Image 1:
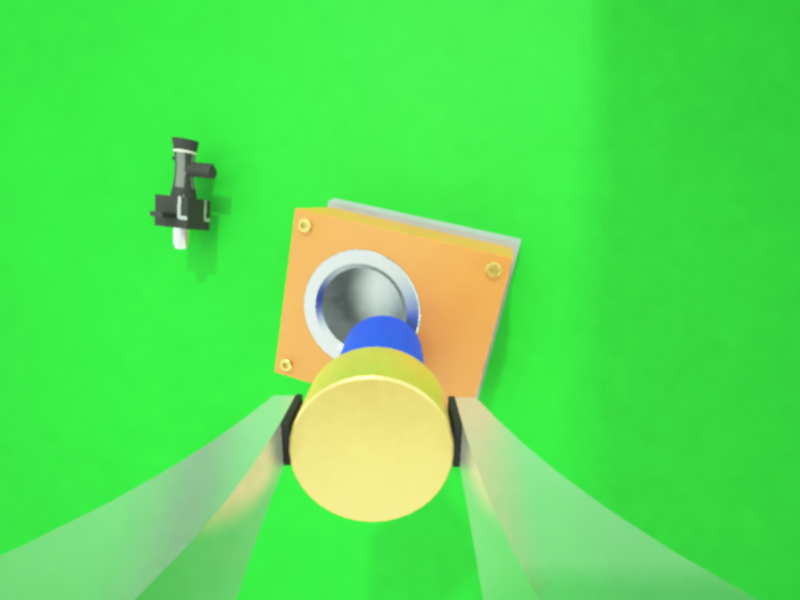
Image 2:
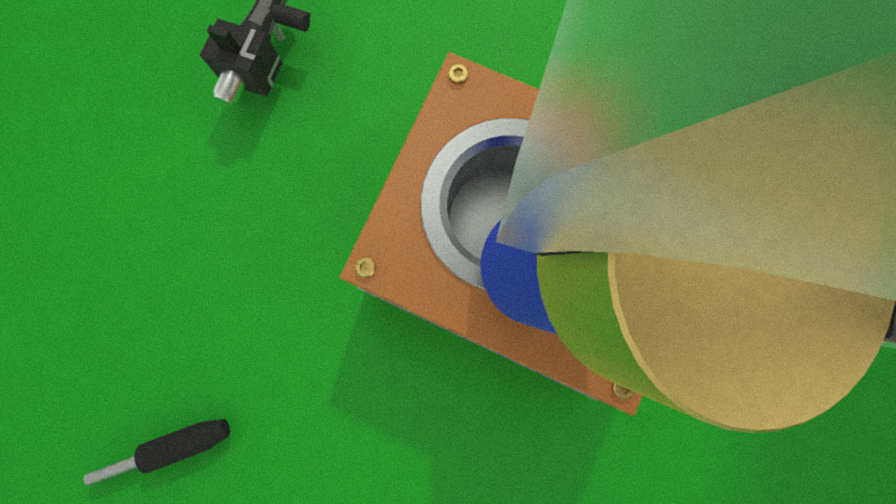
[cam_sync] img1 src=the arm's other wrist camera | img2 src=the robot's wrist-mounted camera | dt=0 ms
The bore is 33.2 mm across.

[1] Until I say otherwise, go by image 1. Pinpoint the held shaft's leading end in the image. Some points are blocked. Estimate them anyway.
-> (382, 353)
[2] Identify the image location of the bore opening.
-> (359, 311)
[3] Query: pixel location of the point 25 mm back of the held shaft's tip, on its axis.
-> (379, 381)
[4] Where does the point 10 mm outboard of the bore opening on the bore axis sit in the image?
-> (350, 317)
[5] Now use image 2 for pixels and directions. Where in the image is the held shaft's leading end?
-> (538, 265)
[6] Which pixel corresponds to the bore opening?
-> (509, 203)
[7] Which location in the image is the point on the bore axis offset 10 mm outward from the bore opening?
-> (513, 193)
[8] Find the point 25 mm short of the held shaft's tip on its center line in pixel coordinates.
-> (588, 264)
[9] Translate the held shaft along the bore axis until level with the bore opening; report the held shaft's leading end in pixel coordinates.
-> (535, 267)
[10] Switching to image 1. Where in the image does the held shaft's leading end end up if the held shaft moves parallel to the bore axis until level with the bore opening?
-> (385, 350)
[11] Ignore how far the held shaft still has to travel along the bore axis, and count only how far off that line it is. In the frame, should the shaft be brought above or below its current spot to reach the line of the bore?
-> Above
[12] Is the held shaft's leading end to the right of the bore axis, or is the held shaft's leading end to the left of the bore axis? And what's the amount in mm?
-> 10 mm right
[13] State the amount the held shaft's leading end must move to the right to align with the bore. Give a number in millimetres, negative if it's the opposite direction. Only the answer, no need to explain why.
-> -10
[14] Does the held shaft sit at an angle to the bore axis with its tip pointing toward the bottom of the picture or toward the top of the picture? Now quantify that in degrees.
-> 1 degree up
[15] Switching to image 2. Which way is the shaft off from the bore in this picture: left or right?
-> right
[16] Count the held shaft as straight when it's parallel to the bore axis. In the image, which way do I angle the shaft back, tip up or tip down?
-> Tip down
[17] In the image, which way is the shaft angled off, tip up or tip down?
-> Tip up
